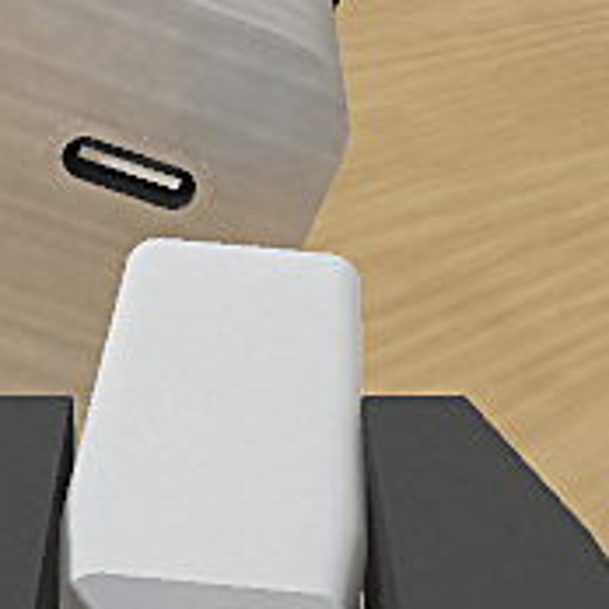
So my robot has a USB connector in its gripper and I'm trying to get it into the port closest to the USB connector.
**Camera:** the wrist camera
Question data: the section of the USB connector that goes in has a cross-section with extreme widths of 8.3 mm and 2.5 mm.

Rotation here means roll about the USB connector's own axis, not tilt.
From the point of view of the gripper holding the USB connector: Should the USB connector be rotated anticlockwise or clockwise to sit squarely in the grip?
anticlockwise
